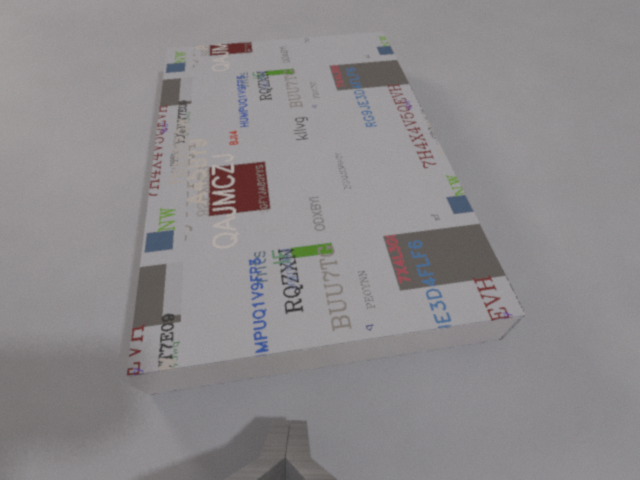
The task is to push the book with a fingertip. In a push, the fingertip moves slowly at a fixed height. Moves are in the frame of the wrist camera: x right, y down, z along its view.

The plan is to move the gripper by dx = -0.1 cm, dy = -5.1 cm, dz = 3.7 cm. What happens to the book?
It slides along with almost no turn.

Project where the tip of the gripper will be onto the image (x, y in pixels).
(294, 282)

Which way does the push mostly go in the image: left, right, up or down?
up

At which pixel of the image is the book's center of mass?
(298, 162)

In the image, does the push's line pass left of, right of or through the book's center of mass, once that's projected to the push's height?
Through it
